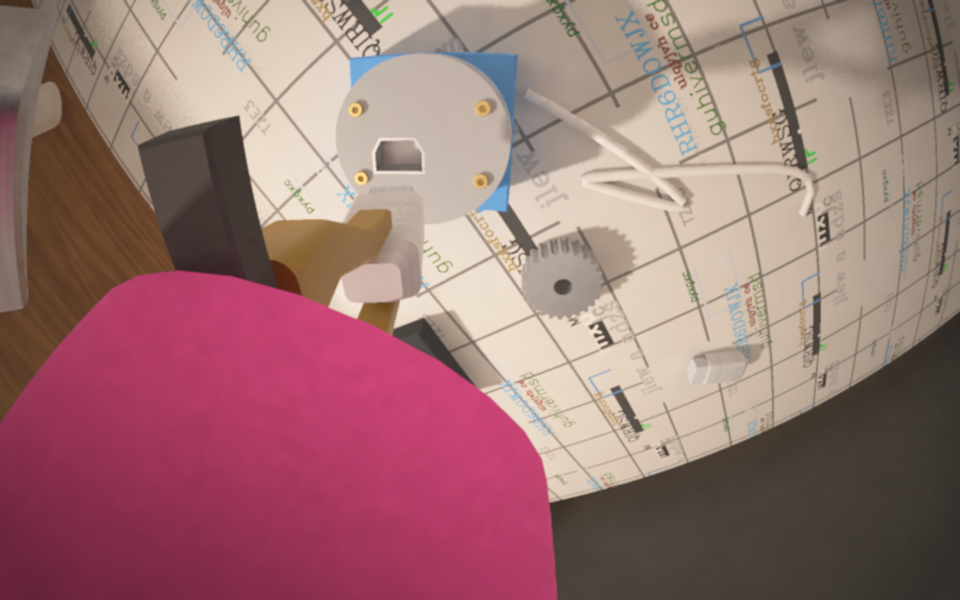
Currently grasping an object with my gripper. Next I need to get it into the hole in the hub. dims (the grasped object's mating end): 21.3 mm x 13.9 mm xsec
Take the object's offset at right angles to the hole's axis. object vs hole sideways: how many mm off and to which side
7 mm, right
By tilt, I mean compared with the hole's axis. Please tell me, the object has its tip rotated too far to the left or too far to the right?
Too far to the left.
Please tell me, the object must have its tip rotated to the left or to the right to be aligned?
To the right.
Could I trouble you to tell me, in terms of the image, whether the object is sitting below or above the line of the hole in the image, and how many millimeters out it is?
Below, 9 mm
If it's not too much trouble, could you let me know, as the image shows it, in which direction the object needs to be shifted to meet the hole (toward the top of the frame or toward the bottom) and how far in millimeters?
Toward the top of the frame, 9 mm
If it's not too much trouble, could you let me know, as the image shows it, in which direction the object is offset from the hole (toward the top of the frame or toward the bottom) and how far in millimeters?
Toward the bottom of the frame, 9 mm
